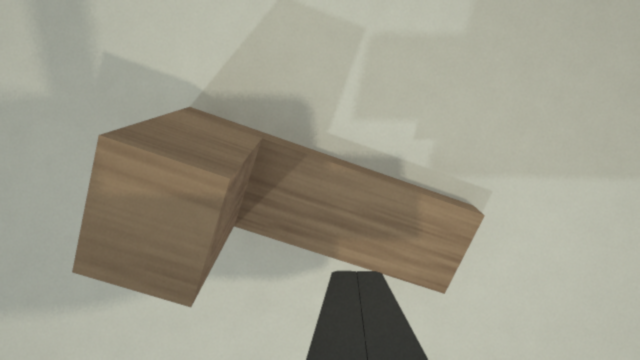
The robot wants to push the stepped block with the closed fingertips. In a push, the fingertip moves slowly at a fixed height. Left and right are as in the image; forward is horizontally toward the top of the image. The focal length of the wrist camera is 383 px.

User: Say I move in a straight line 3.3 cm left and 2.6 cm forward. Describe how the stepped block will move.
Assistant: It slides, and turns counterclockwise by about 5° (seen from above).
